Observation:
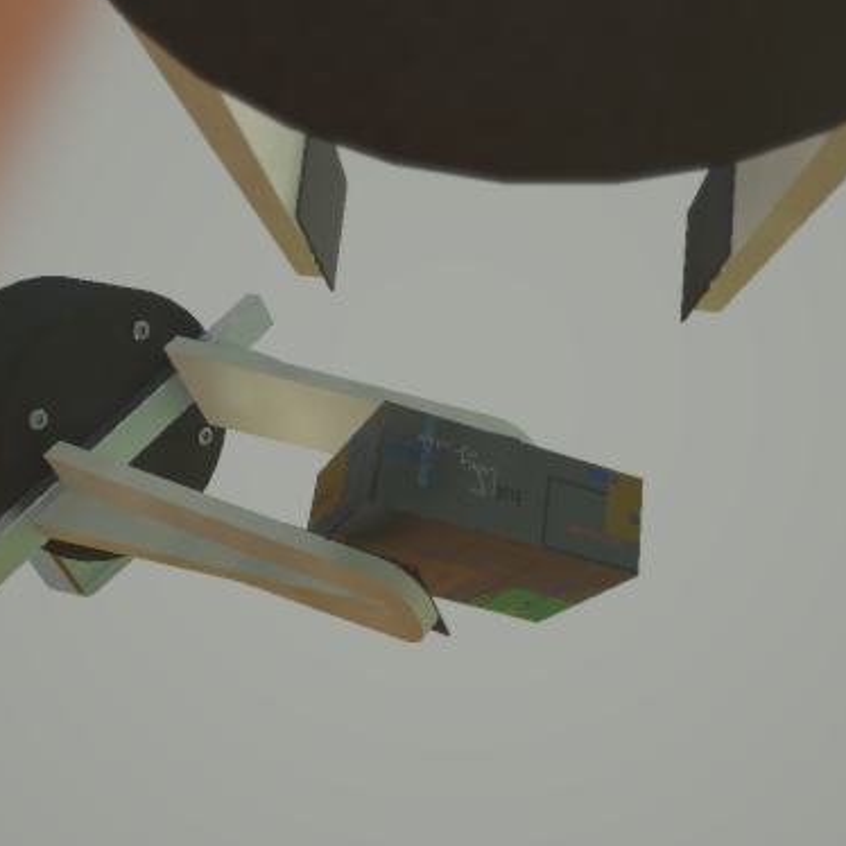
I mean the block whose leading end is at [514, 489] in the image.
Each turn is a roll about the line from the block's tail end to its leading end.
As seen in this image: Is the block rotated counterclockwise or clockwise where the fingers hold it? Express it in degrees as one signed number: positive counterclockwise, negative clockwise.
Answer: +28.8
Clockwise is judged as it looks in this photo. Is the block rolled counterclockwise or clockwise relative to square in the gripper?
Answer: Counterclockwise
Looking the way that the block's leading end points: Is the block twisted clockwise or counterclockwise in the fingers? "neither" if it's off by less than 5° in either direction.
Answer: Clockwise
